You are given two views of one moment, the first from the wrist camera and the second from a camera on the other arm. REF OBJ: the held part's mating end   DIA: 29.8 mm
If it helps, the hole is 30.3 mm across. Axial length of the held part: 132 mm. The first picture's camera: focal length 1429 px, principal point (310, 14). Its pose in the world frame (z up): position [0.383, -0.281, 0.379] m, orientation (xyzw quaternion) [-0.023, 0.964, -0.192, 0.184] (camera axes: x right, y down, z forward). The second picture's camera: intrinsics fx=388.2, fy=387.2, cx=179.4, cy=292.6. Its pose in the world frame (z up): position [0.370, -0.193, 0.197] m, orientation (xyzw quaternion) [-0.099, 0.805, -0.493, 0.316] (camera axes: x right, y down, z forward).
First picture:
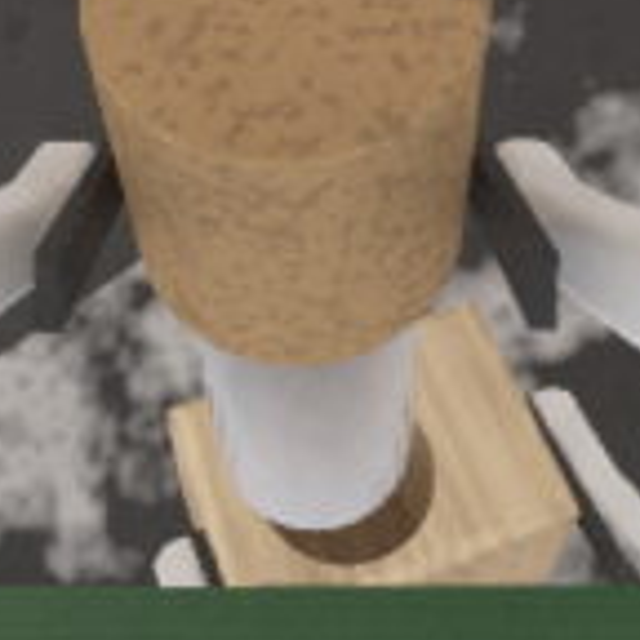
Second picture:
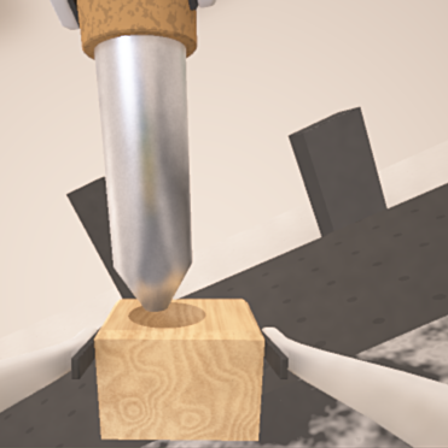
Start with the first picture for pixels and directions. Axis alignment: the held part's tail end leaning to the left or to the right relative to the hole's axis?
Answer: Left
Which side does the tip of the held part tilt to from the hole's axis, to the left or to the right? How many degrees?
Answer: Right, 2°
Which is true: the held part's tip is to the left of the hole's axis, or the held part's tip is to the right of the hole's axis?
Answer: Left
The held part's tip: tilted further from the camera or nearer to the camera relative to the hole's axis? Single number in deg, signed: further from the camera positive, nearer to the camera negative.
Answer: +1
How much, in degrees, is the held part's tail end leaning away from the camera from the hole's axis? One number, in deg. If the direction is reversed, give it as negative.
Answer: -1
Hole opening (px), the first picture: (345, 472)
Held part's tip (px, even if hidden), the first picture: (317, 470)
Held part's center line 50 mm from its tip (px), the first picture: (309, 349)
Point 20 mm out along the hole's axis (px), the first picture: (348, 428)
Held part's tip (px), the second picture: (156, 308)
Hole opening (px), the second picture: (167, 314)
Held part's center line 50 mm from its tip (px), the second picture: (148, 175)
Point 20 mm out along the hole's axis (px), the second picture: (166, 264)
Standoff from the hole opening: 2.0 mm
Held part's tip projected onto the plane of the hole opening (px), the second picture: (156, 312)
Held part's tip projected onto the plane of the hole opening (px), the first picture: (317, 474)
